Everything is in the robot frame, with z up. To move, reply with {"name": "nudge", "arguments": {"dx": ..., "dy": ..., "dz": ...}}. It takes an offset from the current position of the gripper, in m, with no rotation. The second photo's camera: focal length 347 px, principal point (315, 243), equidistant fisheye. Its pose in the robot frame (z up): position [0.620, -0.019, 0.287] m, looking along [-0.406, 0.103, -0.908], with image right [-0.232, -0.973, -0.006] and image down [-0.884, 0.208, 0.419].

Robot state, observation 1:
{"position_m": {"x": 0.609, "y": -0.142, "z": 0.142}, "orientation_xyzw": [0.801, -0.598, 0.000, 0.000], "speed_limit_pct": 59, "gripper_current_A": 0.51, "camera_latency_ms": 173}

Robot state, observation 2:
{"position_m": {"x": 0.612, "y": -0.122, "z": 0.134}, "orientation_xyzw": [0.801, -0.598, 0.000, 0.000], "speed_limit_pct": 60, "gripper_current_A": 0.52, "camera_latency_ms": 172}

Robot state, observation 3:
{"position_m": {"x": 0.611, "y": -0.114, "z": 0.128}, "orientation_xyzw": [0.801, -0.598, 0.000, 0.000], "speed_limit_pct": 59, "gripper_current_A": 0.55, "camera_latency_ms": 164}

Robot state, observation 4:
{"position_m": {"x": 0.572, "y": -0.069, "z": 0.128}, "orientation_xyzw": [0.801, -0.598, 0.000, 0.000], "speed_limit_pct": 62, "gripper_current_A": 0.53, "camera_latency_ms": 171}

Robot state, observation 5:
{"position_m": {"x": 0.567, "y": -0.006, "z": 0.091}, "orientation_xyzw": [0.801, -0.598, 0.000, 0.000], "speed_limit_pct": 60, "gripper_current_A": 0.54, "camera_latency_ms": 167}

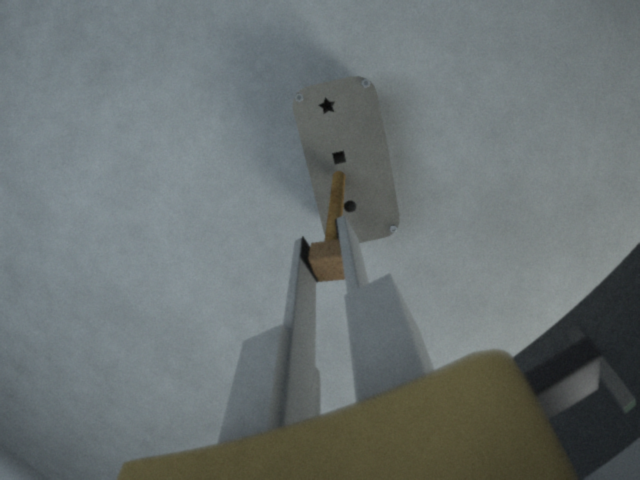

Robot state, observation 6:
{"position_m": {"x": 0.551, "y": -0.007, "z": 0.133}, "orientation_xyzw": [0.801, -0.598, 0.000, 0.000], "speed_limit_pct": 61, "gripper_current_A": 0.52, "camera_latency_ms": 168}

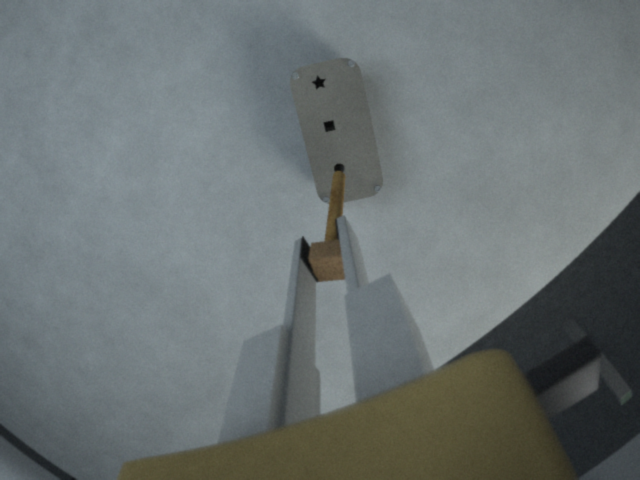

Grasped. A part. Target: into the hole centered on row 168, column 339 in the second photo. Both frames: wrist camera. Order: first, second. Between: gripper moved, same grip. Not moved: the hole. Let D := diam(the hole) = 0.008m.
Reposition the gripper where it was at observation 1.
{"name": "nudge", "arguments": {"dx": 0.058, "dy": -0.135, "dz": 0.009}}

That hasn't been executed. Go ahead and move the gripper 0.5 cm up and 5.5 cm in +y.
{"name": "nudge", "arguments": {"dx": 0.000, "dy": 0.055, "dz": 0.005}}

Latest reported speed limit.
61%
